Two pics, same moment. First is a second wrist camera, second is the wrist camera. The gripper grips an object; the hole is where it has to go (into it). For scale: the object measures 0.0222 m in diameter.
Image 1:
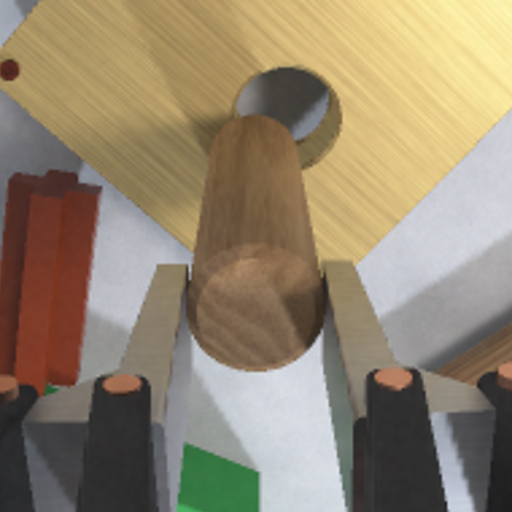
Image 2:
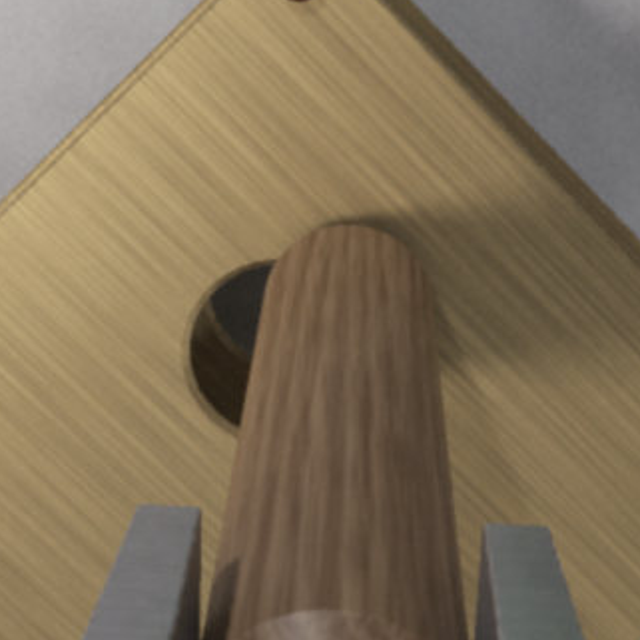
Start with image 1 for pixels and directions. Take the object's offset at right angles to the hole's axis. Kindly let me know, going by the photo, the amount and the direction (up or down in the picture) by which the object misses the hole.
Down, 9.3 mm
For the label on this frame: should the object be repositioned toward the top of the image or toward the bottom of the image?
Top
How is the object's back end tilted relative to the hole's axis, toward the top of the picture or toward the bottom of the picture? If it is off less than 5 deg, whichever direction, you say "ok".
ok
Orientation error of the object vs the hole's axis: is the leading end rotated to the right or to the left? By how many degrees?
0 deg
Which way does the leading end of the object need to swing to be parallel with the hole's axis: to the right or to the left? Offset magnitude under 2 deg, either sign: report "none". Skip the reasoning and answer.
none
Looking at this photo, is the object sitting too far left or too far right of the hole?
It's sitting too far left.
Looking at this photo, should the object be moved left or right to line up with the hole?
It should be moved right.
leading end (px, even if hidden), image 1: (253, 156)
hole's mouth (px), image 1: (286, 118)
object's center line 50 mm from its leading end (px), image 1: (254, 216)
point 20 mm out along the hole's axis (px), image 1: (289, 137)
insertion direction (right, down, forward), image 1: [0.00, -0.31, 0.95]
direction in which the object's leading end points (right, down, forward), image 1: [0.00, -0.31, 0.95]
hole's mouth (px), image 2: (283, 356)
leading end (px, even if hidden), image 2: (347, 300)
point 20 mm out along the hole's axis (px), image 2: (275, 416)
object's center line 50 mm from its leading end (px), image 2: (341, 463)
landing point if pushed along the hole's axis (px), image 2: (347, 296)
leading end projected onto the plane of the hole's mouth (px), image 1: (253, 154)
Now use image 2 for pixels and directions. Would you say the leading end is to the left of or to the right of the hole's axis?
right
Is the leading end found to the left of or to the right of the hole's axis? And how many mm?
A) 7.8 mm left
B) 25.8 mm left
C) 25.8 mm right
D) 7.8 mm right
D
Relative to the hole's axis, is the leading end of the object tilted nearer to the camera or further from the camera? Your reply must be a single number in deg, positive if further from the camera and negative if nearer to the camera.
0
